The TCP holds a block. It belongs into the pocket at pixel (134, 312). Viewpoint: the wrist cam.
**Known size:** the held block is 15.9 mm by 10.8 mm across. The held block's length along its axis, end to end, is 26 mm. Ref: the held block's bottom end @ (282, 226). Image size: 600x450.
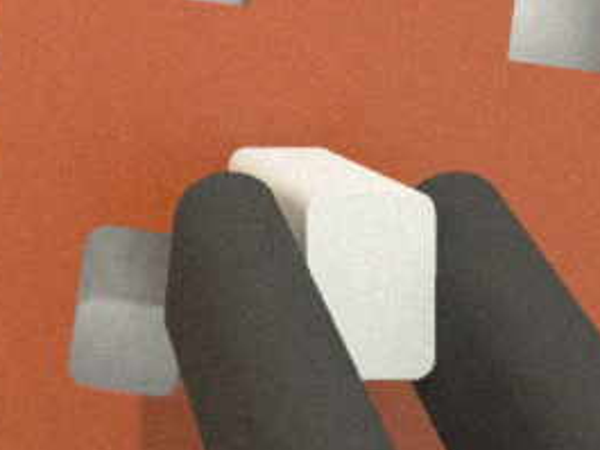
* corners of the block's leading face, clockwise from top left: (228, 147), (336, 147), (335, 305), (228, 305)
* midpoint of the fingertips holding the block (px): (328, 260)
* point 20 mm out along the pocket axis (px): (170, 364)
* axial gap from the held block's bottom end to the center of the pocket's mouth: 1.5 mm
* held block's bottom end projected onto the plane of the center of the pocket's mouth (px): (278, 224)

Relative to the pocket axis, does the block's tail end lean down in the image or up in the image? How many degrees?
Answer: down, 1°

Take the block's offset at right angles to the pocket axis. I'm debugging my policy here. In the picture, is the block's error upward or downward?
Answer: Upward

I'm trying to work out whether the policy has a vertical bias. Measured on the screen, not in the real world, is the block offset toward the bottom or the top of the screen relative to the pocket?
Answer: Top

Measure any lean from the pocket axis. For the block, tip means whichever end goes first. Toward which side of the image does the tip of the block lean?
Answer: Left

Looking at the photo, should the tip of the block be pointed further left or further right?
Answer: It should be pointed further right.

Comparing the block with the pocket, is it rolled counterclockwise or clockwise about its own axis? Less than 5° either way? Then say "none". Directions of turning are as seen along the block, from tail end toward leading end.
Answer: counterclockwise

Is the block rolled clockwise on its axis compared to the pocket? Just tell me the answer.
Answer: no

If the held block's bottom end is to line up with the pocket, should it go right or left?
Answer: left
